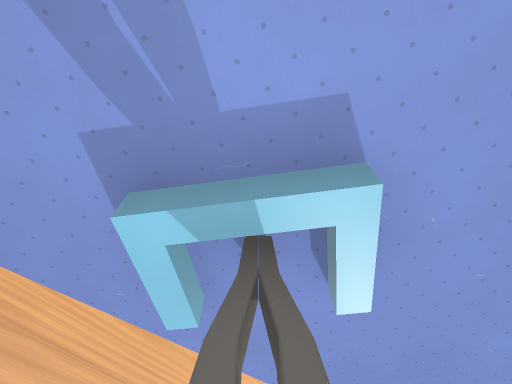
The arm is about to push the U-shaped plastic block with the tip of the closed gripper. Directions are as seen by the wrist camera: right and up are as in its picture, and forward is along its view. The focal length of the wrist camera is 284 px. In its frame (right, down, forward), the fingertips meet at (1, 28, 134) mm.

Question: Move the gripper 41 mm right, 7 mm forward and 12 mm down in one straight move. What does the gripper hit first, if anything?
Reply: The U-shaped plastic block
